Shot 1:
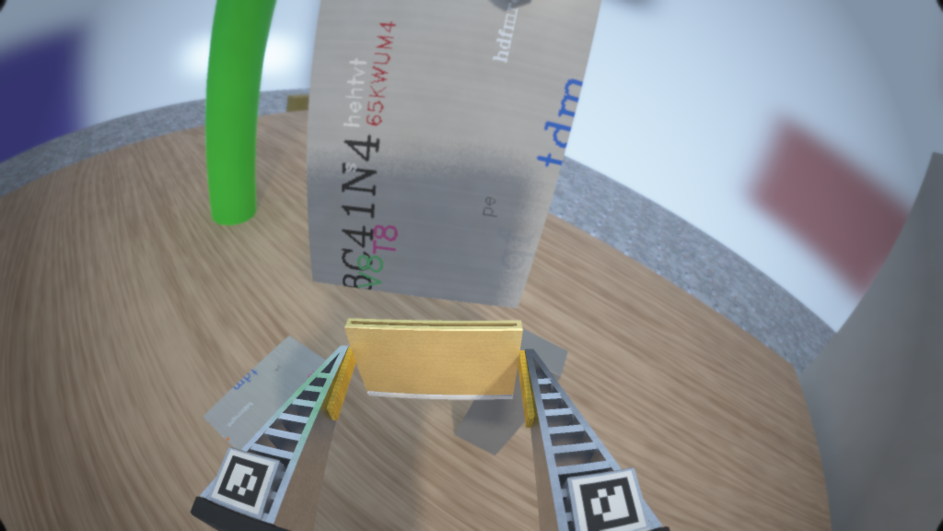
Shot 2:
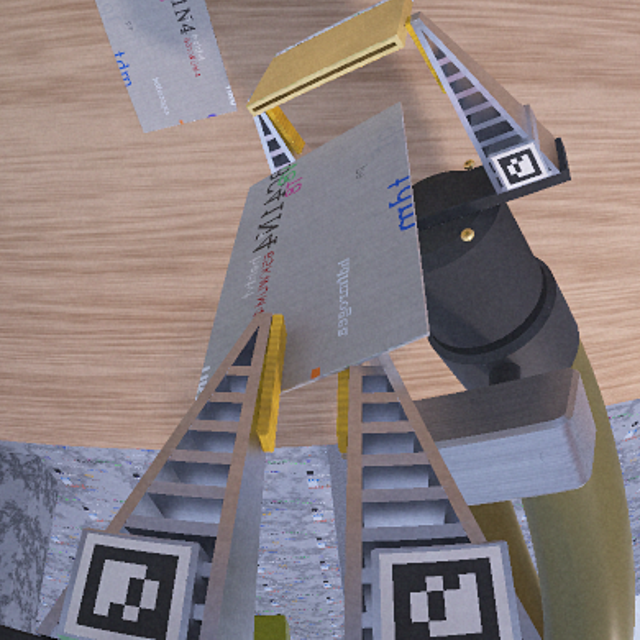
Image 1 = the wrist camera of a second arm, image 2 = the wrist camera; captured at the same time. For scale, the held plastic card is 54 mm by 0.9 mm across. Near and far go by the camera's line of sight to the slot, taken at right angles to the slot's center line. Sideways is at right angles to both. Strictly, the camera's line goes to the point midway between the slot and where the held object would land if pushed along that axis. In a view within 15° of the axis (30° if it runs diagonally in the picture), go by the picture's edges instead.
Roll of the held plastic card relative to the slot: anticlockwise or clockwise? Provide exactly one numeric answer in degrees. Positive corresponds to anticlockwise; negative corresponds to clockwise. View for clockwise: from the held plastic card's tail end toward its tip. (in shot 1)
+2.2
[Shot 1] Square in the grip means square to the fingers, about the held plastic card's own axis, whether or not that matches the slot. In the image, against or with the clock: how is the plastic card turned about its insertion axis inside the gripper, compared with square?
against the clock
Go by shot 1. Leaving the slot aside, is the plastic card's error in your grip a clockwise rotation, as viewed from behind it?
No
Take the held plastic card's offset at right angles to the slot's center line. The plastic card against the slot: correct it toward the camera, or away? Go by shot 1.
away
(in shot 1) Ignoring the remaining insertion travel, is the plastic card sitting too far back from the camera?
No.
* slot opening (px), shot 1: (431, 324)
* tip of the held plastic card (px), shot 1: (414, 295)
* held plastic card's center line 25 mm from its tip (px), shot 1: (424, 203)
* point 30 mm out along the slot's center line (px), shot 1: (423, 241)
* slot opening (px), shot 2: (319, 78)
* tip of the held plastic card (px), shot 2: (321, 146)
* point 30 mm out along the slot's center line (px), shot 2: (297, 133)
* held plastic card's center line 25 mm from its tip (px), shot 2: (316, 195)
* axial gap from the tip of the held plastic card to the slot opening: 20.8 mm
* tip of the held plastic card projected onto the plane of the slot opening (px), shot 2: (334, 108)
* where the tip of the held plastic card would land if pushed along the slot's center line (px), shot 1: (421, 351)
